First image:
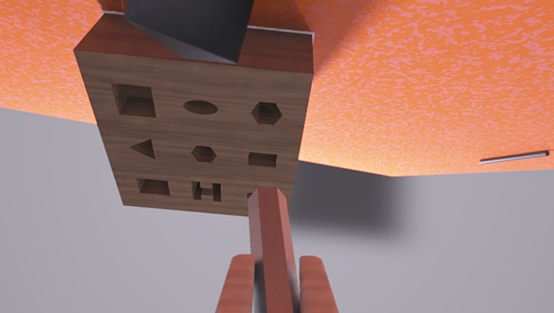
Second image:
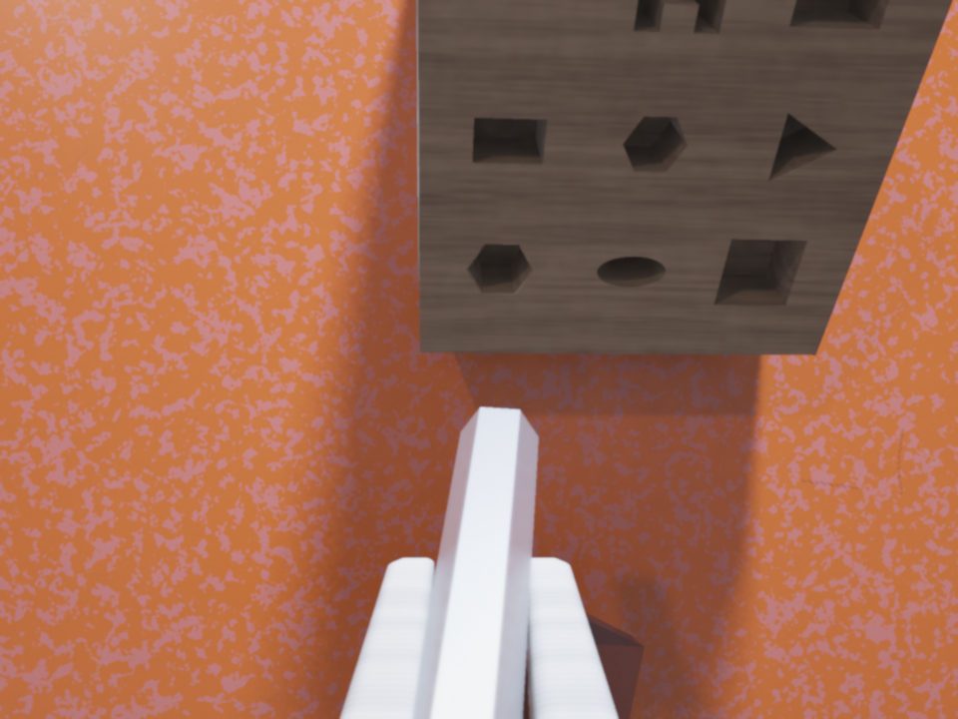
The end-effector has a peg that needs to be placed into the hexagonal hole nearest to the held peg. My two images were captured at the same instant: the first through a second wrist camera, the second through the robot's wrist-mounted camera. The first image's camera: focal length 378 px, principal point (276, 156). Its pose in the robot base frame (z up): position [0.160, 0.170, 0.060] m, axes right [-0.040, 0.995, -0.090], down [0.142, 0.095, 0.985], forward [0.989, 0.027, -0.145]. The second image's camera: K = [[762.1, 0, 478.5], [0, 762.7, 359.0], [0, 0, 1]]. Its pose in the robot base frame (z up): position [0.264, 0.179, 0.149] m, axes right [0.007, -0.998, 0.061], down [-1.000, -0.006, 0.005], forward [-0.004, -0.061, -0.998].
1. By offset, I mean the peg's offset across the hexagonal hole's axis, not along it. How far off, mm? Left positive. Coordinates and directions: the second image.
2.7 mm
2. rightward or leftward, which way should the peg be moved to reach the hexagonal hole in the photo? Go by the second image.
rightward
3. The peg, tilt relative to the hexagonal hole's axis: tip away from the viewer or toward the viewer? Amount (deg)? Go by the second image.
Away, 1°
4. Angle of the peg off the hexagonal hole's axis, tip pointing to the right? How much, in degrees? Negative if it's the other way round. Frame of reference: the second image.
8
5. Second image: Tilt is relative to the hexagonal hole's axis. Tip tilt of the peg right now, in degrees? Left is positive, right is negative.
-8°
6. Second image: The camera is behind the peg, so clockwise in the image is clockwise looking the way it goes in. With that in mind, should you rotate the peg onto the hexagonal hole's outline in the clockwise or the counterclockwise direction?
Rotate it in the clockwise direction.
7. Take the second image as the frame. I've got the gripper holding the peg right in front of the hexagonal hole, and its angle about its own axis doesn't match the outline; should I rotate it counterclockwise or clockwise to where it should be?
Rotate it 2° clockwise.
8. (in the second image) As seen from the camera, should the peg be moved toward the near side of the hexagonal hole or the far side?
near
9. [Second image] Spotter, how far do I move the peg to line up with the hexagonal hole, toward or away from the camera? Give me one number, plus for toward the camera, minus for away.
+1.6 mm
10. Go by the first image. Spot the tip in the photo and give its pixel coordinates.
(266, 198)
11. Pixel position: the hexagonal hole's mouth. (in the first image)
(266, 114)
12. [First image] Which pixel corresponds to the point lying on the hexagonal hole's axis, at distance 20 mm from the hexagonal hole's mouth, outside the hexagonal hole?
(261, 158)
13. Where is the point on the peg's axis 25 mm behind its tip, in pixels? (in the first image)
(276, 295)
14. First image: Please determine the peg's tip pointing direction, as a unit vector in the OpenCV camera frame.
[-0.10, -0.71, 0.70]
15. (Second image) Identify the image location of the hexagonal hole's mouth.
(500, 270)
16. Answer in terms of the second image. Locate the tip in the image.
(499, 434)
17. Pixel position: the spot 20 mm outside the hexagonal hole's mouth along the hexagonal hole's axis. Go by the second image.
(510, 345)
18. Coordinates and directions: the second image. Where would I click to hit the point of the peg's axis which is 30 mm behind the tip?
(472, 658)
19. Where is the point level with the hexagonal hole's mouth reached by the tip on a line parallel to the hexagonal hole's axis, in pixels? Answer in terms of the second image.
(484, 280)
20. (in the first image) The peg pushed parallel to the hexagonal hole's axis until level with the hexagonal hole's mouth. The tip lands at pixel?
(274, 109)
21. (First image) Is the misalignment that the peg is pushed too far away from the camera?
No
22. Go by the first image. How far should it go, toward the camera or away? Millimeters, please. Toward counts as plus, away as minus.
-2.0 mm
